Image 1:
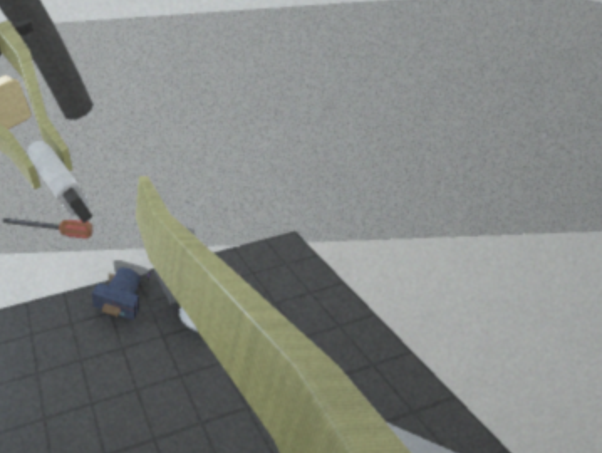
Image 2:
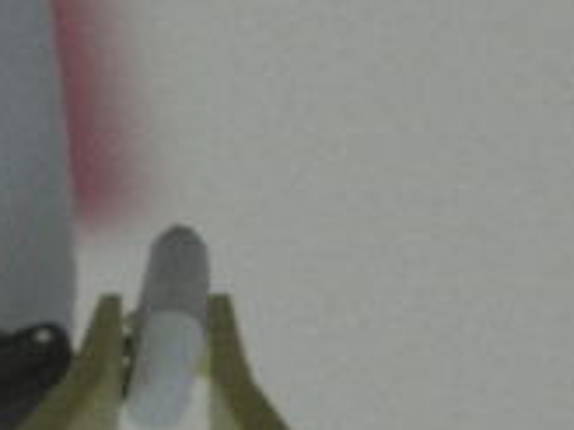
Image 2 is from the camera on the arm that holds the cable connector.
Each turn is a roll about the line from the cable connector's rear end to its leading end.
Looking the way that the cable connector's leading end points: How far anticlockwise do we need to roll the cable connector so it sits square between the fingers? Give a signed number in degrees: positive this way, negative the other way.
+13.3
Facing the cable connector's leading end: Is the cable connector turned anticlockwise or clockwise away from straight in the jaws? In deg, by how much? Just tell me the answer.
anticlockwise, 13.3 deg
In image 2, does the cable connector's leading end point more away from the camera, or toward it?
away
